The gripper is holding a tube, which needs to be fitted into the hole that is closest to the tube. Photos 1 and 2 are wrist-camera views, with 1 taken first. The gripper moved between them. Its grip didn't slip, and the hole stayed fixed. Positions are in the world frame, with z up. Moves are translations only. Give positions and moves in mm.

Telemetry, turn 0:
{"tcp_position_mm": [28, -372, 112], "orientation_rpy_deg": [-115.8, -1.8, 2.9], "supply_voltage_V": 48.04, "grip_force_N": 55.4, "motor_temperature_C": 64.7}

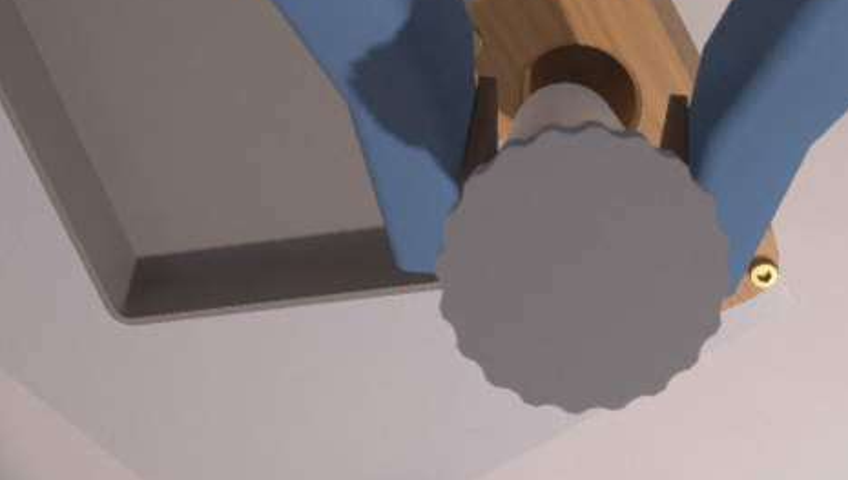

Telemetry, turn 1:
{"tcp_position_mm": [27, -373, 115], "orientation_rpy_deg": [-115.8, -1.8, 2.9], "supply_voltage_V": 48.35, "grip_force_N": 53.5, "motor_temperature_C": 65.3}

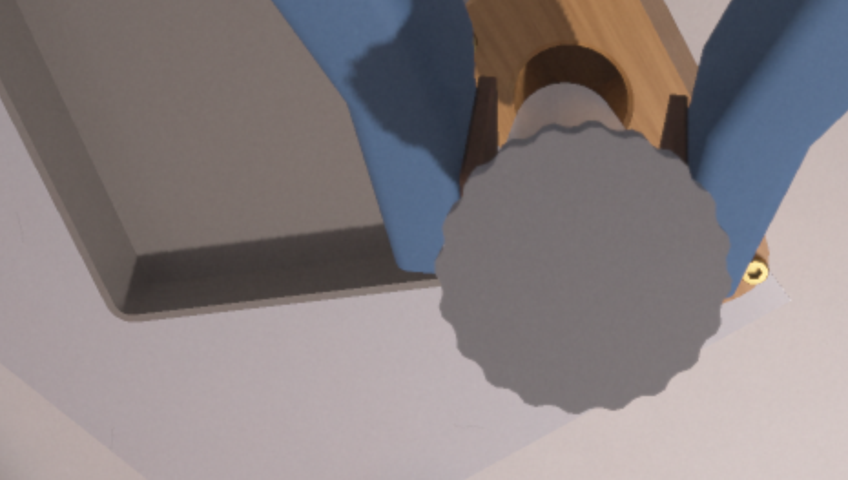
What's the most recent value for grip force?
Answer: 53.5 N

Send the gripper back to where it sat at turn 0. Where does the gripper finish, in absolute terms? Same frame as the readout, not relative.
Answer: [28, -372, 112]
